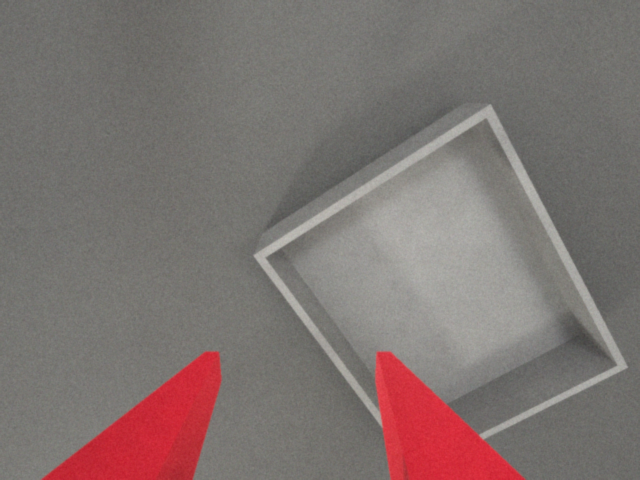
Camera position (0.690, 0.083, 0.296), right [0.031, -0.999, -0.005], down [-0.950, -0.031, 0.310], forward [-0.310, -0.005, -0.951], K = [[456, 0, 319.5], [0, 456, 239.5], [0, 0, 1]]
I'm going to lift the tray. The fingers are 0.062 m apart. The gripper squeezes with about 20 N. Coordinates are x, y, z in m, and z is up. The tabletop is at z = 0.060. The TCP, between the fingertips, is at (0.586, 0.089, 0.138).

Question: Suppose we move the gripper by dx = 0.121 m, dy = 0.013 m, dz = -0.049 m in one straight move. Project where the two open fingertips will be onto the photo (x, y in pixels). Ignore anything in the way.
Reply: (203, 49) and (351, 48)

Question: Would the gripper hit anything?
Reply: No.
